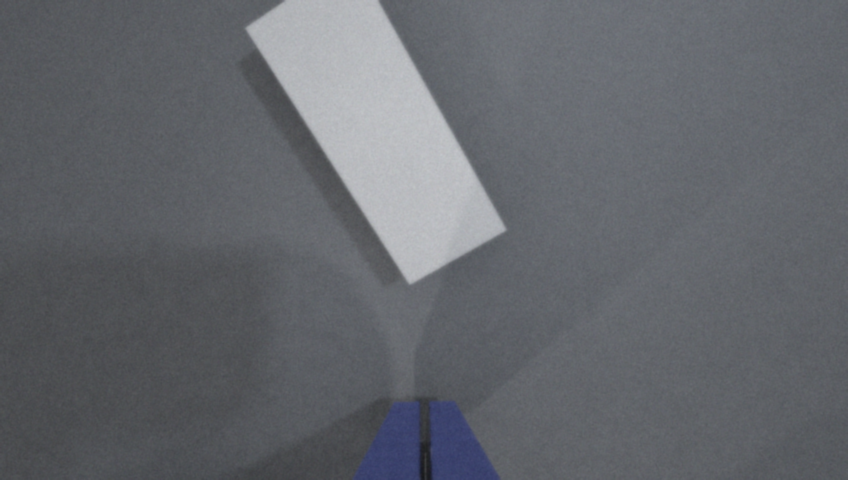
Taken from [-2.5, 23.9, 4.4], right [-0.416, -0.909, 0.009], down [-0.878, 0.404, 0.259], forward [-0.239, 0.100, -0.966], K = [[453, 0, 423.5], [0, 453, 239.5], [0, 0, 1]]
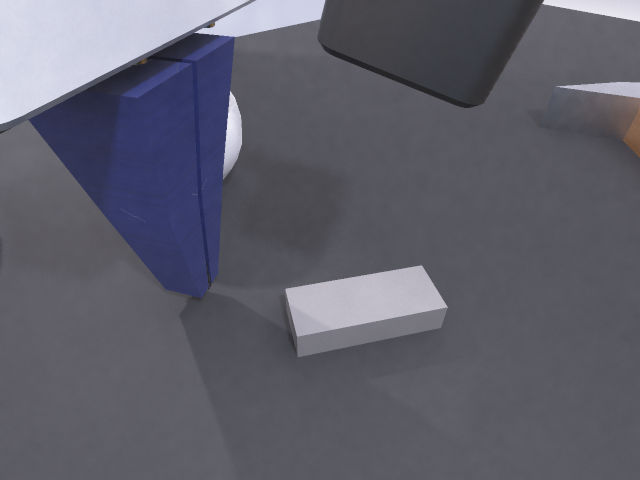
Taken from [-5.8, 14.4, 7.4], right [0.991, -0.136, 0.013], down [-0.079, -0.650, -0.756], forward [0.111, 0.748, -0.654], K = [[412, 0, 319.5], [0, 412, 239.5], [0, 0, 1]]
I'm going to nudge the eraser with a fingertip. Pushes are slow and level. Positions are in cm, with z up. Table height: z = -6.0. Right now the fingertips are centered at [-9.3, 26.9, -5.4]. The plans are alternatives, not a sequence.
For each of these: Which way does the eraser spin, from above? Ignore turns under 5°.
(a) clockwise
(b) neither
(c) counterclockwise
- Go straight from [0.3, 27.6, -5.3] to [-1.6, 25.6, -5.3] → a
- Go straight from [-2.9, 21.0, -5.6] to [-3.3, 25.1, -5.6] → a
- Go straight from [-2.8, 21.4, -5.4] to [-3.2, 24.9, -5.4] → a
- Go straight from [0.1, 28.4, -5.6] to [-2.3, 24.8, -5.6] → a
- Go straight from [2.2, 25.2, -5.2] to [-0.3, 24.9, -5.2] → b
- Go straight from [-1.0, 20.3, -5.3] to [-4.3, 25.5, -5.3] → a
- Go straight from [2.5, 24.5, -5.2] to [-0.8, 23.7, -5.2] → a
